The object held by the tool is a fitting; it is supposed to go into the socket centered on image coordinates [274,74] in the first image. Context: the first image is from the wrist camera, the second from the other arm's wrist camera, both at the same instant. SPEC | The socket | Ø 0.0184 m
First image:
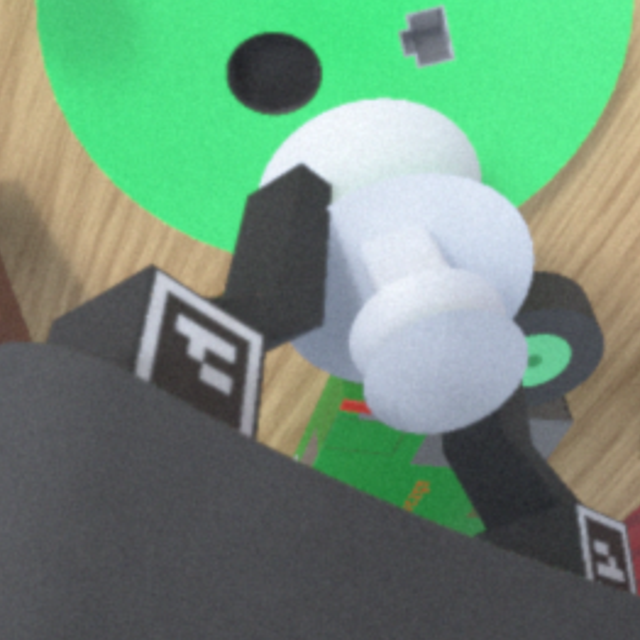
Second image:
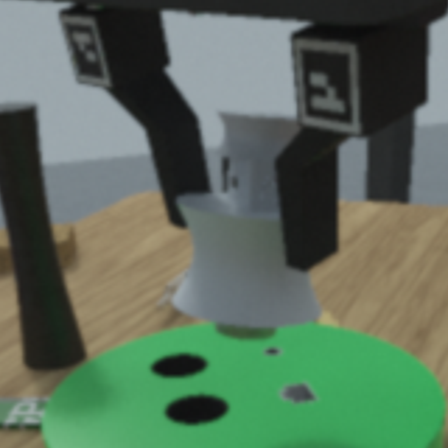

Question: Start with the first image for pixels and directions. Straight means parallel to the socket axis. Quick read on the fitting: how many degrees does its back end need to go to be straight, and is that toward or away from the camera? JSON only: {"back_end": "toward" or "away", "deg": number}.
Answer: {"back_end": "away", "deg": 5}
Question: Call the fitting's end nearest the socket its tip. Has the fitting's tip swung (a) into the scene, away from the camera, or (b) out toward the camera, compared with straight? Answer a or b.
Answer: a
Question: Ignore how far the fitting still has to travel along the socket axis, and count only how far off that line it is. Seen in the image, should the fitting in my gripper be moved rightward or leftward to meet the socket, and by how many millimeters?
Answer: Leftward, 16 mm
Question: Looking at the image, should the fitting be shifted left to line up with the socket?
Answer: Yes
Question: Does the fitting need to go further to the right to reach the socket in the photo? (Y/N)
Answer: N
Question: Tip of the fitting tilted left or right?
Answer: Left
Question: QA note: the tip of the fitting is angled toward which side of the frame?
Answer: Left
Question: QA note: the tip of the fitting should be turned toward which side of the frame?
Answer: Right
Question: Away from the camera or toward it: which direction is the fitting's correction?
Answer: Toward the camera.
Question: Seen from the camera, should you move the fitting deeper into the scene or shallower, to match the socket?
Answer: Shallower
